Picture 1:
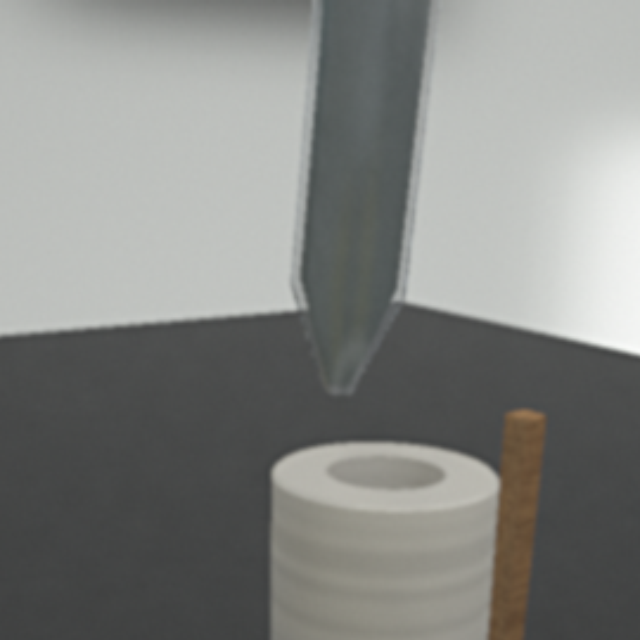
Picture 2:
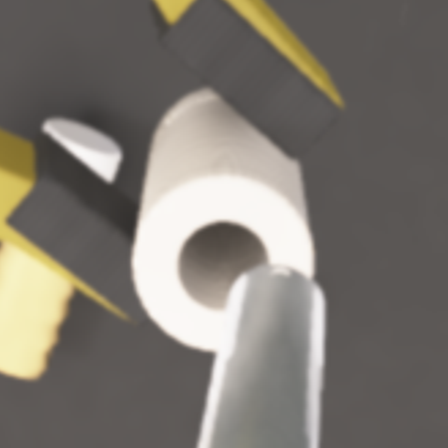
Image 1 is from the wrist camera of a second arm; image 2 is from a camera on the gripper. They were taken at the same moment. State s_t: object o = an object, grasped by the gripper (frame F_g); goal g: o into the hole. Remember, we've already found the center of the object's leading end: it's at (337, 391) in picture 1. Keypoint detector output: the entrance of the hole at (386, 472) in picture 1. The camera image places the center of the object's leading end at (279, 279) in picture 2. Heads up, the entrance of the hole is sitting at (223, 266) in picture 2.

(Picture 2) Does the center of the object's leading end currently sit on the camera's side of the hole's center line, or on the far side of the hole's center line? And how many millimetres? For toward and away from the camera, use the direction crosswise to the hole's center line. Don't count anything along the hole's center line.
Camera's side, 0.5 mm
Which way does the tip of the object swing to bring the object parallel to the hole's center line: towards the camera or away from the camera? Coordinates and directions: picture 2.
Away
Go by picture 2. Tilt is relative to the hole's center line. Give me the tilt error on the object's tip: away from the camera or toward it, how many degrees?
Toward the camera, 2°
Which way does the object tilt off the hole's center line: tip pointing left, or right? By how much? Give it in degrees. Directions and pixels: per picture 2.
Right, 4 degrees
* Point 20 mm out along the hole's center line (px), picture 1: (394, 280)
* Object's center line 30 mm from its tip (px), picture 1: (367, 93)
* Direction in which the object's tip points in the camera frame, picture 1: [-0.13, 0.91, 0.39]
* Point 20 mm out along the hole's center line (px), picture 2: (223, 319)
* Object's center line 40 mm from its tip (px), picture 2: (262, 413)
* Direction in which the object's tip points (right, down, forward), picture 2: [0.08, -0.52, 0.85]
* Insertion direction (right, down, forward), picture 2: [0.00, -0.49, 0.87]
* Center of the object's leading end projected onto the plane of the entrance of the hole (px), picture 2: (277, 260)
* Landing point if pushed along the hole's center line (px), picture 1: (336, 457)
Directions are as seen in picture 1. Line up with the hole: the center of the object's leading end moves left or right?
Right
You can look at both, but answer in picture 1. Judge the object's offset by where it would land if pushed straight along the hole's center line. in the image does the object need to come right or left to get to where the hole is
right
